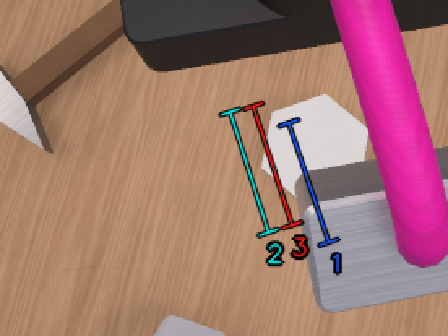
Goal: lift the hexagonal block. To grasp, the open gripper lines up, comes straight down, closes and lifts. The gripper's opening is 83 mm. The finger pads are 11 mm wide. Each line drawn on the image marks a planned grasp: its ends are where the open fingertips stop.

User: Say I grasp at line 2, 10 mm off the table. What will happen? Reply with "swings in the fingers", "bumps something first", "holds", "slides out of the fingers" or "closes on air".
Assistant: closes on air
